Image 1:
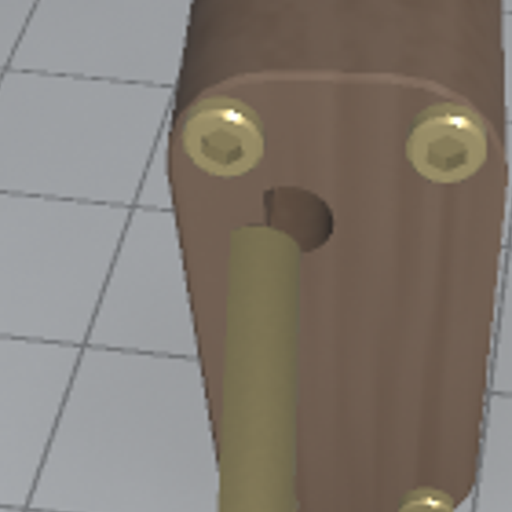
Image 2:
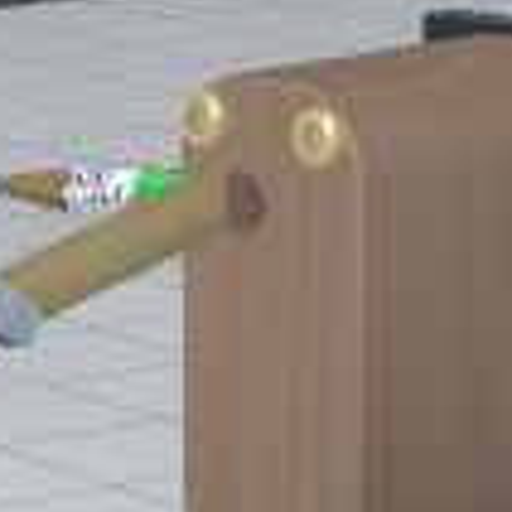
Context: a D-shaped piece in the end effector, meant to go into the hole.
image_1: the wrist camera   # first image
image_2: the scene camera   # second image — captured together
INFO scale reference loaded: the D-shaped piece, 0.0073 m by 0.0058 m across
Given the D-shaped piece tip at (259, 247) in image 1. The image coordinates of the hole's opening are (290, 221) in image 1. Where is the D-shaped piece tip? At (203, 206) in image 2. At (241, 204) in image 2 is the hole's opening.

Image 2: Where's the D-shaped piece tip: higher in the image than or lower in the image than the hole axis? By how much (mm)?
0.6 mm higher

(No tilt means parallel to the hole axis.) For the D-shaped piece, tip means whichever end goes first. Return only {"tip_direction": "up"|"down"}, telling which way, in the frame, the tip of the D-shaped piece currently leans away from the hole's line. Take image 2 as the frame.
{"tip_direction": "up"}

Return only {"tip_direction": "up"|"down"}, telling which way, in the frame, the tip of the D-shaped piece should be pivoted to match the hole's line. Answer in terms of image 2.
{"tip_direction": "down"}

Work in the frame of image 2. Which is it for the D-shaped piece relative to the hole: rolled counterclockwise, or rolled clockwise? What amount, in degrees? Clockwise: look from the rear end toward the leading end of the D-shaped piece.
0.9° counterclockwise

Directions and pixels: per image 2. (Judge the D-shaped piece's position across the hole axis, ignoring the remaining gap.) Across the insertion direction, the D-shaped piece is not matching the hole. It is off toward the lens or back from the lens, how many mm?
Back from the lens, 2.5 mm.

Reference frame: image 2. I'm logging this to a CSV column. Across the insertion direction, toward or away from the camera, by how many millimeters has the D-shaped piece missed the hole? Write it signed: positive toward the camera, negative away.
-2.5

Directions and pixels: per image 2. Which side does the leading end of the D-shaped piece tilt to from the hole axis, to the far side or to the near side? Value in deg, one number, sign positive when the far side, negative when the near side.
-1.5

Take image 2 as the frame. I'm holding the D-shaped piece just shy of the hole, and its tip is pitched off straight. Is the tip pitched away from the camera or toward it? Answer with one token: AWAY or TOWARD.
TOWARD
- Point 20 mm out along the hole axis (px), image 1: (274, 393)
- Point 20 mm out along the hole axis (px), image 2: (109, 228)
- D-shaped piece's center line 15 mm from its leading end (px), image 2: (110, 251)
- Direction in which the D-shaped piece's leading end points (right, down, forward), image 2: [0.75, -0.36, 0.55]
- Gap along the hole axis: 3.4 mm
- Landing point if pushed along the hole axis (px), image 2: (225, 202)
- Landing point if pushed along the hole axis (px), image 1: (262, 220)

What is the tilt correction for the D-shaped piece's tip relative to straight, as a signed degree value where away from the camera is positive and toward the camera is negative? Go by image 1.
+11.8°
